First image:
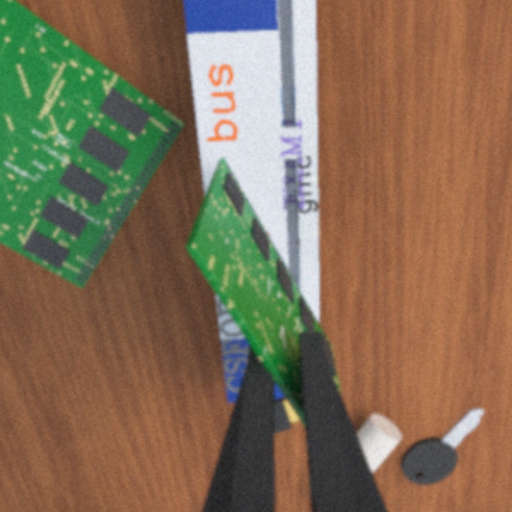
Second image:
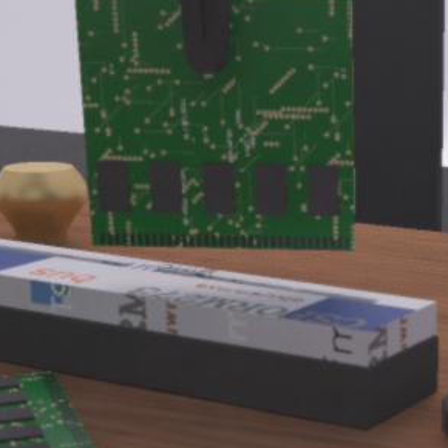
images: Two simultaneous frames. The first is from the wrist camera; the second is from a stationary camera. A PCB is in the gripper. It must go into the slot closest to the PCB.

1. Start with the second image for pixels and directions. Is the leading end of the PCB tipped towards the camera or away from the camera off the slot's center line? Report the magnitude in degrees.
5 degrees away
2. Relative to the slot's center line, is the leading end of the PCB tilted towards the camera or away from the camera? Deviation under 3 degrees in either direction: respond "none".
Away
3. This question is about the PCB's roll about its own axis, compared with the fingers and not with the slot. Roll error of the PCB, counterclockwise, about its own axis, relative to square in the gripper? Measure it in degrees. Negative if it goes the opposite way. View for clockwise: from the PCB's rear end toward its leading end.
26
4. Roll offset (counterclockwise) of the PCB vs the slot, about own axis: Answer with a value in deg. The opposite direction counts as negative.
26
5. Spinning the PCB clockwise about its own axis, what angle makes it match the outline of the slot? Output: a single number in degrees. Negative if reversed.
26
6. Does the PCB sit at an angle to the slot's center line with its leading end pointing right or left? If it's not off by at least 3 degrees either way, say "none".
none
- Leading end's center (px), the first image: [280, 261]
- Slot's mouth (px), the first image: [294, 272]
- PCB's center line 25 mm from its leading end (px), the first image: [282, 295]
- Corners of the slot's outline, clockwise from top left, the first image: [284, 160], [296, 159], [302, 364], [292, 365]
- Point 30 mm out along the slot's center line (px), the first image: [306, 309]
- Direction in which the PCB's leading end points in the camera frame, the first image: [-0.03, -0.51, 0.86]
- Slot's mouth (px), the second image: [260, 284]
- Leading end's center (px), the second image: [224, 248]
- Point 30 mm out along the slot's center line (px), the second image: [259, 176]
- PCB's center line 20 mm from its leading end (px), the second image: [221, 176]
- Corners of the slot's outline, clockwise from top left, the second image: [149, 270], [158, 267], [379, 300], [372, 303]
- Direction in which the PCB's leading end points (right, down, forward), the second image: [-0.03, 0.95, 0.31]
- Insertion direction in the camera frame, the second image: [-0.03, 0.97, 0.23]
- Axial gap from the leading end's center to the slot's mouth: 10.3 mm
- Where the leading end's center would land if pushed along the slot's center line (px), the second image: [225, 284]
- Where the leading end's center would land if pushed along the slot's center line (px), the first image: [278, 250]
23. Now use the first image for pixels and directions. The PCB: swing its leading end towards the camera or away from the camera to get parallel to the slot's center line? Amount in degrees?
1 degree away
